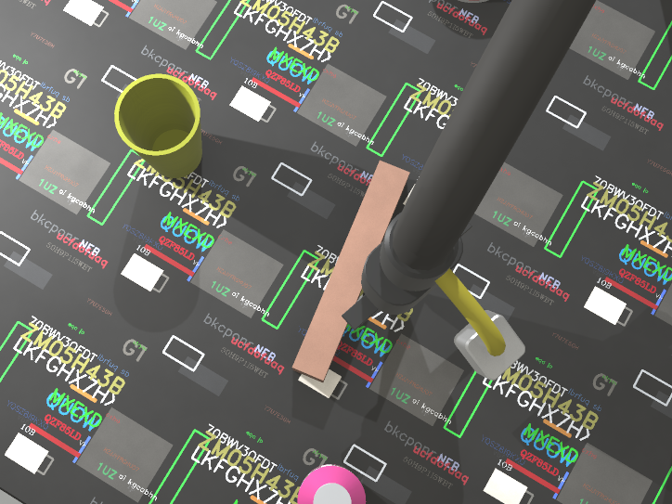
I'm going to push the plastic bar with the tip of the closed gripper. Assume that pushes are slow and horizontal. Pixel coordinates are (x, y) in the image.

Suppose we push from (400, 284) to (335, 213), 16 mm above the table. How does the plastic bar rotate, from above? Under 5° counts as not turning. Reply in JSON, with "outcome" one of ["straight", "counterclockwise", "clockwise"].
{"outcome": "counterclockwise"}
